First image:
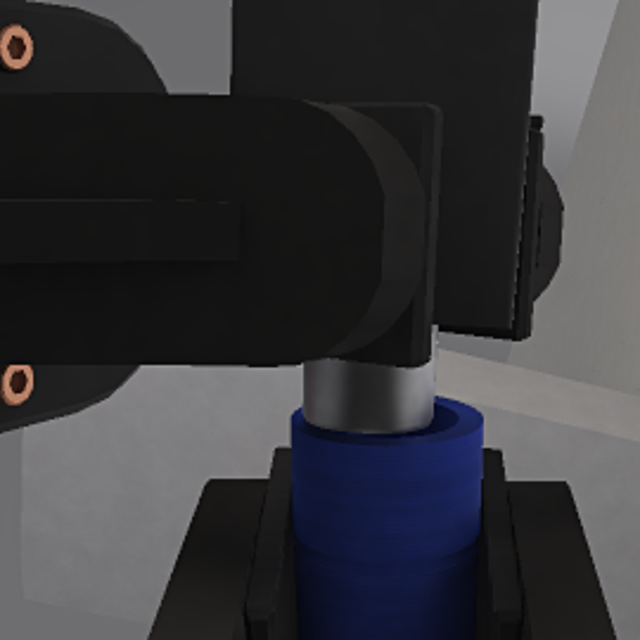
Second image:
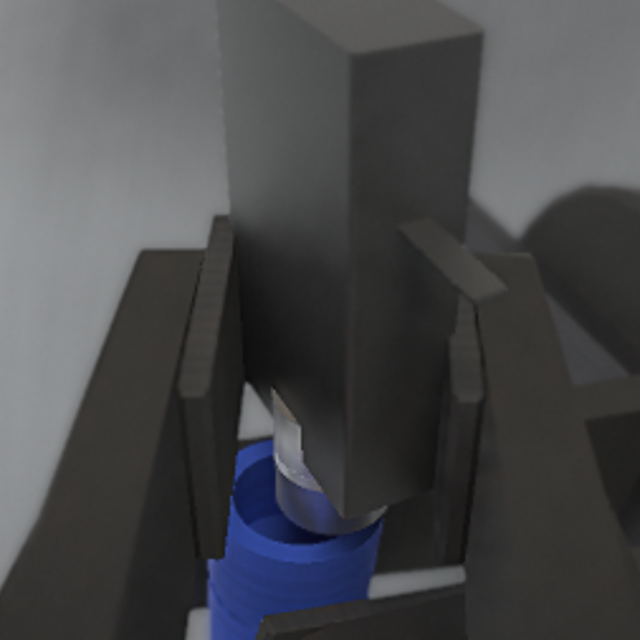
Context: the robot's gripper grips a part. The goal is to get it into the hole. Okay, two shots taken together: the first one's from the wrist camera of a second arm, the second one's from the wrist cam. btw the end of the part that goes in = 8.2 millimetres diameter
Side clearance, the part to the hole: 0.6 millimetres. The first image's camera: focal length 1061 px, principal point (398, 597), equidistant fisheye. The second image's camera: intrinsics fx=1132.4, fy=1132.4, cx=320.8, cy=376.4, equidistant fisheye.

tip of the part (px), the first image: (367, 419)
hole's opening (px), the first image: (387, 416)
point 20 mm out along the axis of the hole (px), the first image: (388, 104)
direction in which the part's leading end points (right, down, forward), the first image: [-0.04, 0.93, 0.37]
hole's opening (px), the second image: (297, 497)
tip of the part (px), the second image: (333, 495)
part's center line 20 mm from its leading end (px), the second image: (335, 259)
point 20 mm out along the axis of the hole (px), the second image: (319, 263)
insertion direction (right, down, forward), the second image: [-0.08, 0.77, 0.63]
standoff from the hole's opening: 0.5 mm
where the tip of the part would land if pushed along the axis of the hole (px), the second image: (332, 499)
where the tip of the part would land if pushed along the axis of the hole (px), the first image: (367, 426)
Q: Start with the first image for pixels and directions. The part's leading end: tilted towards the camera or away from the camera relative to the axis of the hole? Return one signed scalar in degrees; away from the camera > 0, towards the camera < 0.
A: -4
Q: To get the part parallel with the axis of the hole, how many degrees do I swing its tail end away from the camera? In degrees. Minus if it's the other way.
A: -4
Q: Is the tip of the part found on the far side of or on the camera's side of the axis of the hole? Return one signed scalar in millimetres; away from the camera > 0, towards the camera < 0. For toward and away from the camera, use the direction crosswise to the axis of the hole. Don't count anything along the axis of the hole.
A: -2.2
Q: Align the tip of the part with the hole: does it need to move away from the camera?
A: yes
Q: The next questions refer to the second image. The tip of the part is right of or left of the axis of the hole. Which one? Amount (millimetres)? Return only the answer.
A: 2.5 mm right
